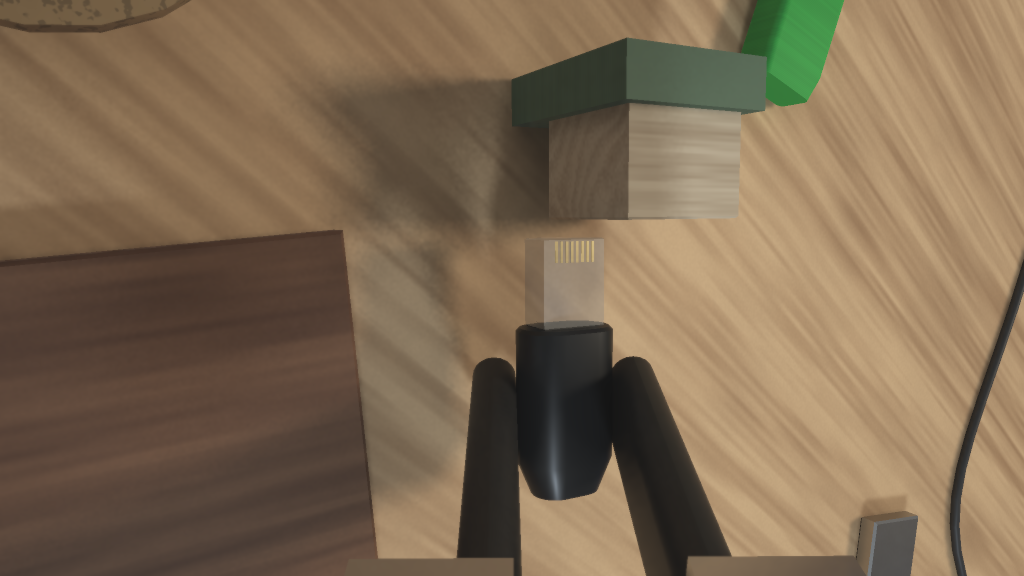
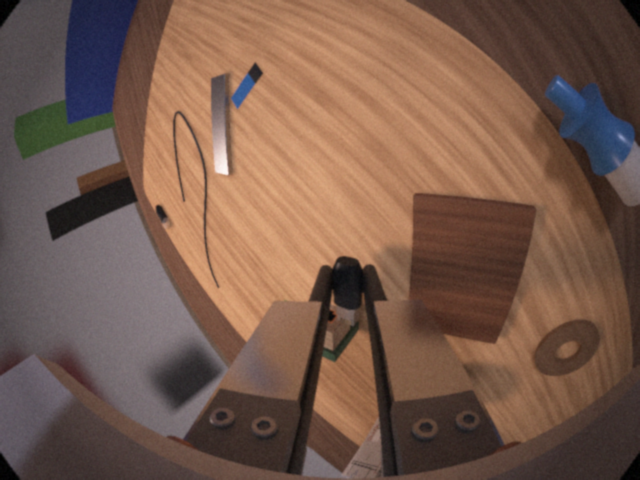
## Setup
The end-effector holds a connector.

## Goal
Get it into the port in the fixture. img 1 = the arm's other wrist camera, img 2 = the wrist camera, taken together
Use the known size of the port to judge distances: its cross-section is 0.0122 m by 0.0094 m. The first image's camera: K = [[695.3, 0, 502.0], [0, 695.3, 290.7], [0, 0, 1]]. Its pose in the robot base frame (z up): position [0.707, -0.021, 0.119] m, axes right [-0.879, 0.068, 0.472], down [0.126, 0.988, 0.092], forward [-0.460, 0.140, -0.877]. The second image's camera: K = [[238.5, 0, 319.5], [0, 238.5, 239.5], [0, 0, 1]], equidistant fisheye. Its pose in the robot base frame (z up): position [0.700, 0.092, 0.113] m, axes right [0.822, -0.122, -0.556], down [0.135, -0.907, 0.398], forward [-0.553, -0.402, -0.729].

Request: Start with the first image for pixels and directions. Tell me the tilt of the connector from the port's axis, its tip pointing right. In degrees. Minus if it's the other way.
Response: 0
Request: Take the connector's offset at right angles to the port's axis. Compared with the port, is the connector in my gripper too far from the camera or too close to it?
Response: It's too close to the camera.
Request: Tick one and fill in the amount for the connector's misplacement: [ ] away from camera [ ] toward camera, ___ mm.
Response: Toward camera, 9.0 mm
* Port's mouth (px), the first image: (640, 218)
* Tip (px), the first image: (564, 237)
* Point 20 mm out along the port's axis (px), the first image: (639, 329)
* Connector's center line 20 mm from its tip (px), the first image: (564, 354)
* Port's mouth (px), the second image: (326, 315)
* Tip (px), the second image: (347, 320)
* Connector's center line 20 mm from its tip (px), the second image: (347, 296)
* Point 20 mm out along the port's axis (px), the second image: (324, 292)
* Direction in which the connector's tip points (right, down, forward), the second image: [0.07, 0.89, 0.45]
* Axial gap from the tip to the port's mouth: 3.0 mm
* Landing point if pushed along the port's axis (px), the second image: (347, 323)
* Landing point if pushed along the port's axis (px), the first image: (564, 220)
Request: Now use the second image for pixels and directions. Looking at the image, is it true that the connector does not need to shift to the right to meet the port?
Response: Yes
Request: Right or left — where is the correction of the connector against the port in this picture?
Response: Left
